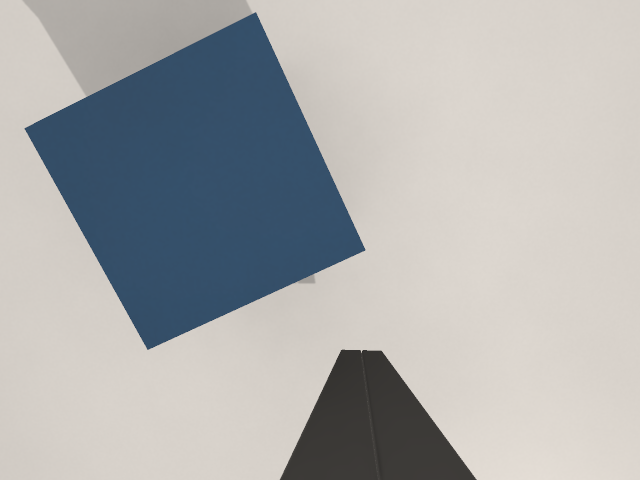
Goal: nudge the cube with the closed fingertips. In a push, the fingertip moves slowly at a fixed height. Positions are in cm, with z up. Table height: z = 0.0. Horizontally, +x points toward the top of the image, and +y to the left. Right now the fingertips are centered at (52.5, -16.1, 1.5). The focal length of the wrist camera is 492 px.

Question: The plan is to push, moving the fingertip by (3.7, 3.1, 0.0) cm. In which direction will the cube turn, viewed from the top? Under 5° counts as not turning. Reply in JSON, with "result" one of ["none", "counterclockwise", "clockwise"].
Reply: {"result": "clockwise"}
